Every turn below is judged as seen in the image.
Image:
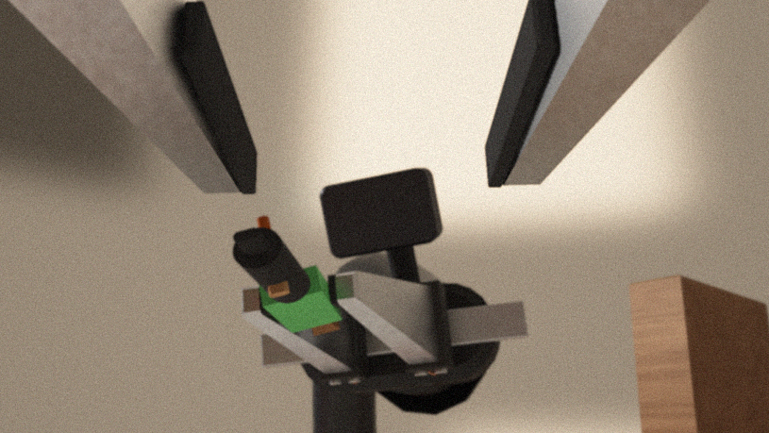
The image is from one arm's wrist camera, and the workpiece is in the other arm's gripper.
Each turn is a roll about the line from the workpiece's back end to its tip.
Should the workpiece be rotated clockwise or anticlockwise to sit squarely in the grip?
clockwise
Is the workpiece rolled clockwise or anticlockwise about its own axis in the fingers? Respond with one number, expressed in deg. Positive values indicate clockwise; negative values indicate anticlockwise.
-10
